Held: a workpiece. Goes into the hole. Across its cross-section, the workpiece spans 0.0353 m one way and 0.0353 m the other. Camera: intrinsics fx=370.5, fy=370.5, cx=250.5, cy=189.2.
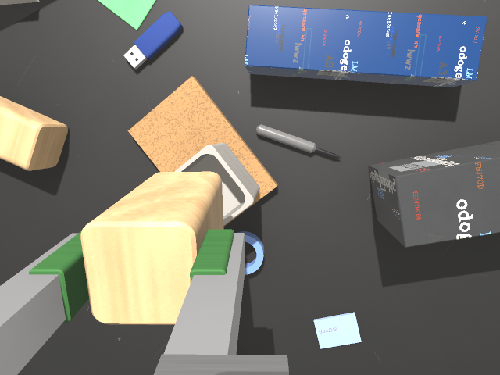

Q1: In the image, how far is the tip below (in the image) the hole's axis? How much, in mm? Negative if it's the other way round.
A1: -0.5
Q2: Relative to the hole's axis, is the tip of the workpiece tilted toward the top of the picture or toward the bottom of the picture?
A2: Up
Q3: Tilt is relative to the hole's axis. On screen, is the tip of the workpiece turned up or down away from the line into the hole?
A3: up
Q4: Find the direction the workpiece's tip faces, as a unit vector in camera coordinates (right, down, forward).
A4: [0.03, -0.25, 0.97]
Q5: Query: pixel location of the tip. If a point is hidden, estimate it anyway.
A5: (188, 205)
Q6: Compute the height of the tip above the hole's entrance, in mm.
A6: 36.6
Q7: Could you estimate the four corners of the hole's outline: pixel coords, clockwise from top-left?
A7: (160, 188), (209, 148), (249, 200), (200, 238)
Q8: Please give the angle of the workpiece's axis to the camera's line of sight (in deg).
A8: 21
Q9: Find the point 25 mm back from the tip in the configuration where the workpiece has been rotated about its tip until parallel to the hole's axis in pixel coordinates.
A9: (172, 217)
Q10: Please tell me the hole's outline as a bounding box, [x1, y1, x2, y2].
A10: [160, 148, 249, 238]
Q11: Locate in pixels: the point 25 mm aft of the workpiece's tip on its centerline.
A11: (176, 222)
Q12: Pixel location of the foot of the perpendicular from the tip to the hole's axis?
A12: (188, 206)
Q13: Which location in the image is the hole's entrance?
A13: (204, 194)
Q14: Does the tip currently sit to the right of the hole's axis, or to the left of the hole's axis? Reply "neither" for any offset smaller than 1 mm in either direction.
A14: neither
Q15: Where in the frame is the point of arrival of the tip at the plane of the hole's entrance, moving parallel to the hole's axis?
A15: (204, 193)
